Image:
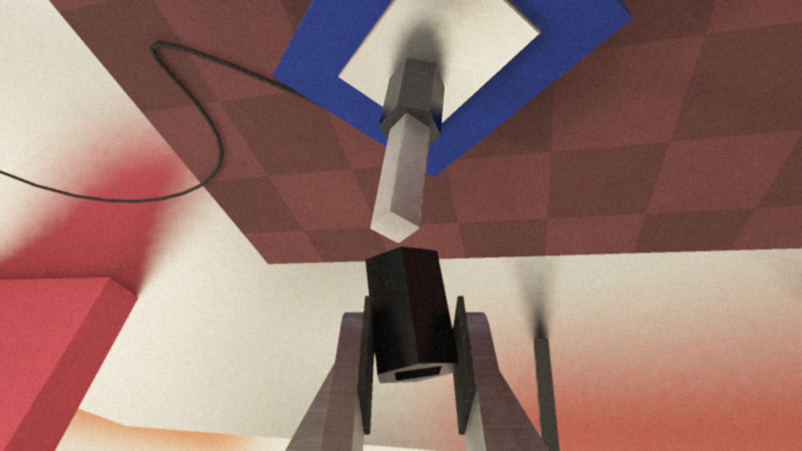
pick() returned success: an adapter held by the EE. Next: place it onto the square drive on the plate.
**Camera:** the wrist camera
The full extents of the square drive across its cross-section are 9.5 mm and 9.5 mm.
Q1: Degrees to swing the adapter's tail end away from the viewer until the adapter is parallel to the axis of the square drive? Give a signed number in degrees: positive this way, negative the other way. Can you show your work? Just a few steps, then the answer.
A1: If it were straight, the adapter would be seen about 58° from end-on
It's seen about 65° from end-on
Its tail end leans 65 - 58 = 7° away from the viewer, so its leading end points toward the viewer
Answer: -7

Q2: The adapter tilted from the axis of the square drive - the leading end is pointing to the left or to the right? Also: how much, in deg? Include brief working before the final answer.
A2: Leading end at (401, 263)
20 mm back along its center line: (413, 344)
If it were straight, that would be at (390, 341)
The difference has a component of 23.5 px to the right
At about 4.58 px/mm, that's 23.5 / 4.58 = 5.1 mm
Its tail end leans asin(5.1 / 20) = 15° that way, so its leading end points to the left
Answer: left, 15°

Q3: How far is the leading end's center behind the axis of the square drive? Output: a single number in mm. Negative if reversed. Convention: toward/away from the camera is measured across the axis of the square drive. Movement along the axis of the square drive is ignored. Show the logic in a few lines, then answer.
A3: Leading end at (401, 263), square drive at (394, 227)
Gap along the axis ≈ 10.3 mm
Pushed straight on, it lands at (405, 229)
Its miss has a component of 0.3 px away from the viewer
Scale that way ≈ 2.33 px/mm
Offset = 0.3 / 2.33 = 0.1 mm
Answer: 0.1

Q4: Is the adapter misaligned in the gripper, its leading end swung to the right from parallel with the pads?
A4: no

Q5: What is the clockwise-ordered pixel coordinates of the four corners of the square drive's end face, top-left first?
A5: (369, 227), (390, 211), (420, 227), (398, 243)

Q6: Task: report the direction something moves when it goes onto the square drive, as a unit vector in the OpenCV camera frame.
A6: [0.11, -0.79, 0.61]
